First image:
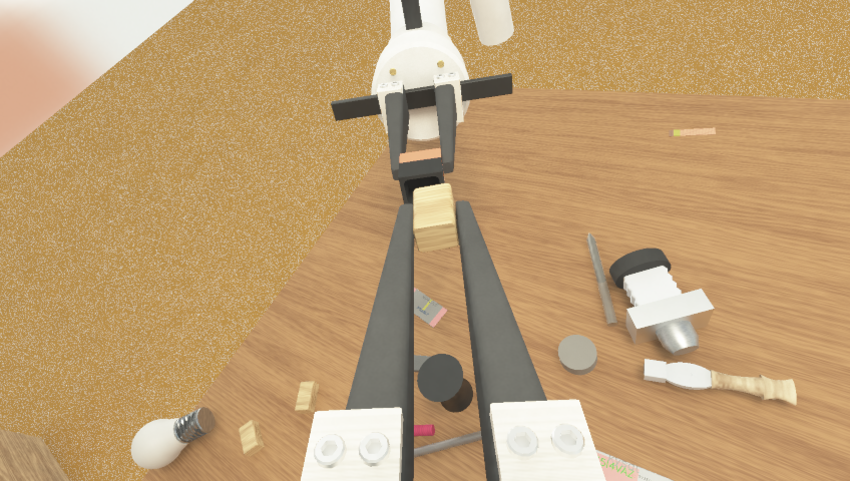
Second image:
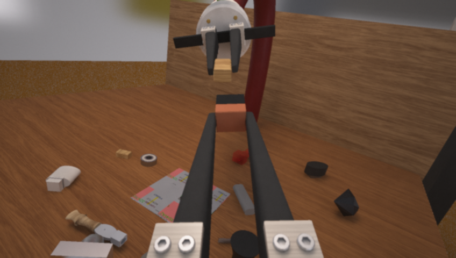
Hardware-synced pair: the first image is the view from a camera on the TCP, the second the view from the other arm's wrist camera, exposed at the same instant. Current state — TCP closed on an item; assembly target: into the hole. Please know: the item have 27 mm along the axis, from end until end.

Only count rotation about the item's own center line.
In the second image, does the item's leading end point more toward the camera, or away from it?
toward
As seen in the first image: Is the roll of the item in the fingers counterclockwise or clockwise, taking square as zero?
counterclockwise
